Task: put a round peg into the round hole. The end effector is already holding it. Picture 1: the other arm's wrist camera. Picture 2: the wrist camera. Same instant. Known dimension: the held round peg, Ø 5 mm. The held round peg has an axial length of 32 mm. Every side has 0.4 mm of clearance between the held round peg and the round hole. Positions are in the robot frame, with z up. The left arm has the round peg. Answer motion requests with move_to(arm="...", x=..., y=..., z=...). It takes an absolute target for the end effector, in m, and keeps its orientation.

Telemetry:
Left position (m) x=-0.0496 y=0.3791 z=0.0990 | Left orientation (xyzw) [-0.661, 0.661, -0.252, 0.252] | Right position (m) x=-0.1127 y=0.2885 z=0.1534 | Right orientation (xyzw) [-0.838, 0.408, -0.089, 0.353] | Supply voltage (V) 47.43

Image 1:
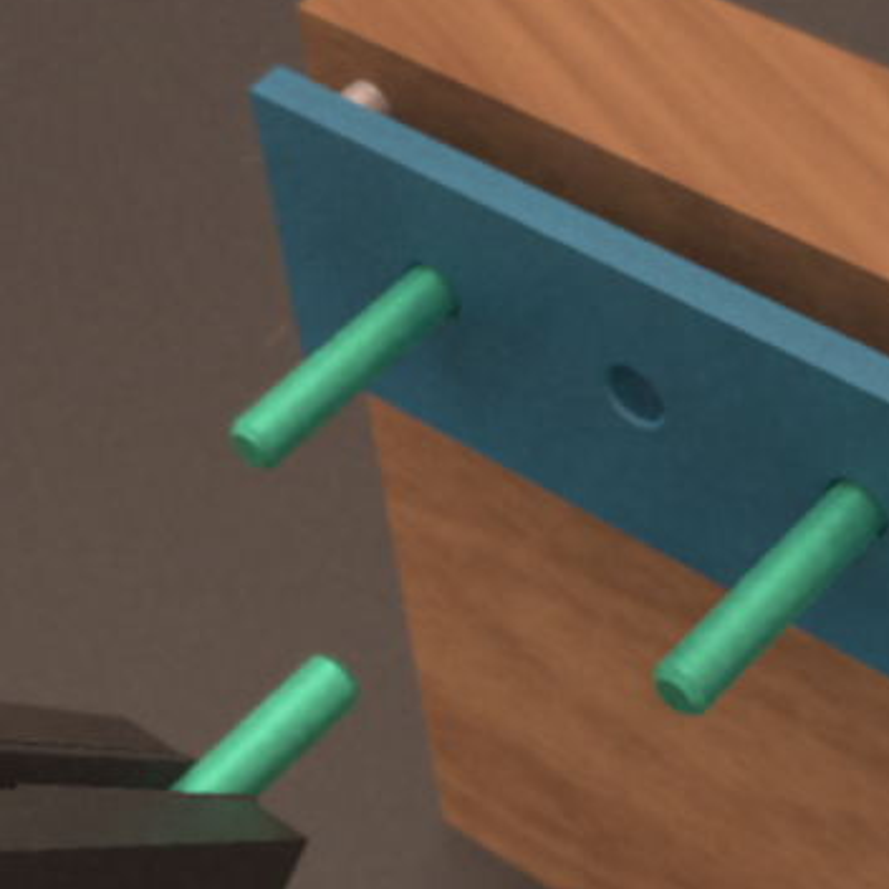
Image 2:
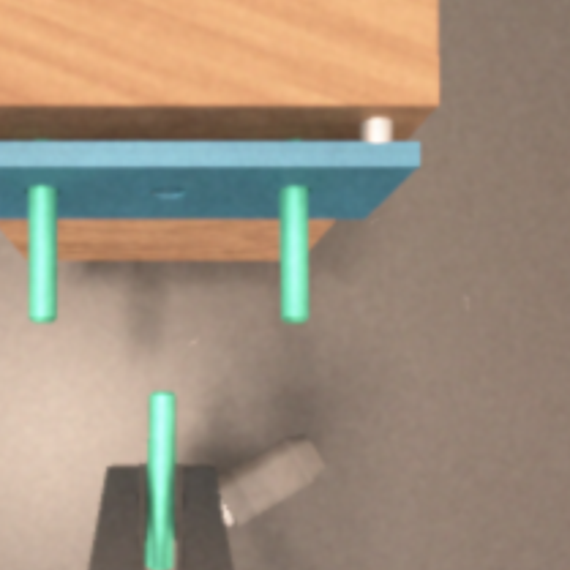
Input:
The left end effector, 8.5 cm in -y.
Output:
move_to(arm="left", x=-0.0496, y=0.2941, z=0.0990)
